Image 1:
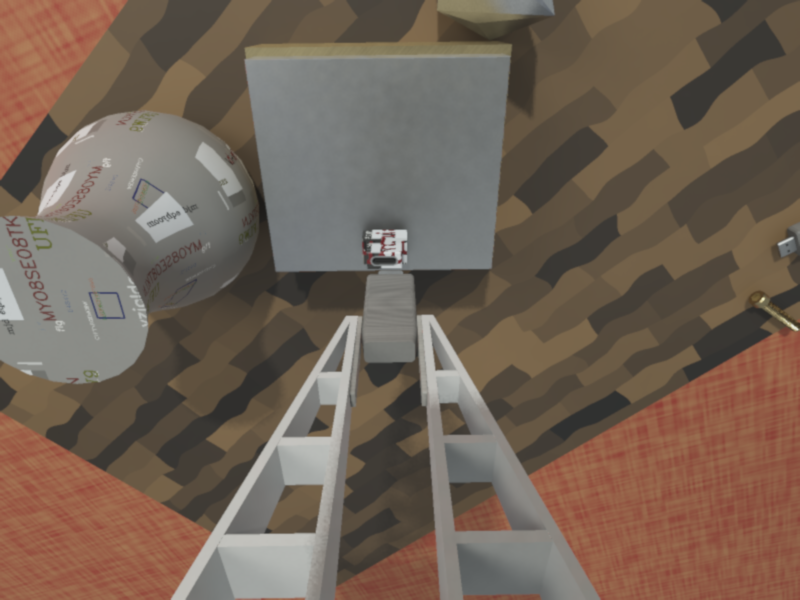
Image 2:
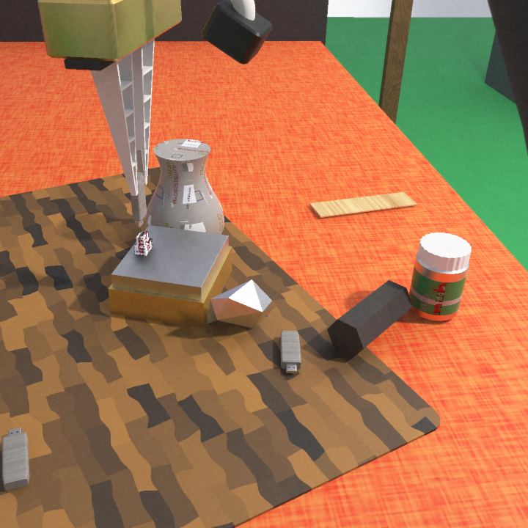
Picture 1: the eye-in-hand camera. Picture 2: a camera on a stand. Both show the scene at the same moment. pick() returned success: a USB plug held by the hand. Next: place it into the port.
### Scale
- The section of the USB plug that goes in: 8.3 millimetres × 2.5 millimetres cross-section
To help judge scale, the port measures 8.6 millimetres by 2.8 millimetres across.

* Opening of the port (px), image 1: x=384, y=261
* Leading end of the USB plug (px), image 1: x=390, y=273
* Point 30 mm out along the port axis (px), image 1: x=382, y=304
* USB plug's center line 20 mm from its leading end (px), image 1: x=390, y=304
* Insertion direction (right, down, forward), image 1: [-0.01, -0.49, 0.87]
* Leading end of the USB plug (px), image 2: x=140, y=224
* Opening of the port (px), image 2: x=142, y=233
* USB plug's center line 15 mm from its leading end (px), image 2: x=139, y=208
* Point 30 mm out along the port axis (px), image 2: x=139, y=201
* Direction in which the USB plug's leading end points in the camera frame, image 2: [-0.03, 0.85, 0.53]
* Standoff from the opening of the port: 9.8 mm
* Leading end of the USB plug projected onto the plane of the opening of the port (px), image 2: x=141, y=235
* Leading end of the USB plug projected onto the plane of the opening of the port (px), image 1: x=390, y=260

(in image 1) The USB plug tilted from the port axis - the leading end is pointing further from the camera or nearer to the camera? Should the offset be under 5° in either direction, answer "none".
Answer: none

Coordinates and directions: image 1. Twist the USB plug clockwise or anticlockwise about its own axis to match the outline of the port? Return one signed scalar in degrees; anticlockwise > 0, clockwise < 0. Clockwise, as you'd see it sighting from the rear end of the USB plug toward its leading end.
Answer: 0

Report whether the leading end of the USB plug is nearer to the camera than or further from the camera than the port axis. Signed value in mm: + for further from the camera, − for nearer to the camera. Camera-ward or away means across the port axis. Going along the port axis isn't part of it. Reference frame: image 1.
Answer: -0.2

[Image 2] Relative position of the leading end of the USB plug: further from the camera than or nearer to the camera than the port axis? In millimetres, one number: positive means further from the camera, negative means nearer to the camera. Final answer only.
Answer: -2.1

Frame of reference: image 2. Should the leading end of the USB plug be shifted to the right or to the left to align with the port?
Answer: Right

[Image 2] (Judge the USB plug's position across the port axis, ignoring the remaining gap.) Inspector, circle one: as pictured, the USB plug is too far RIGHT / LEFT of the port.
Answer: Left
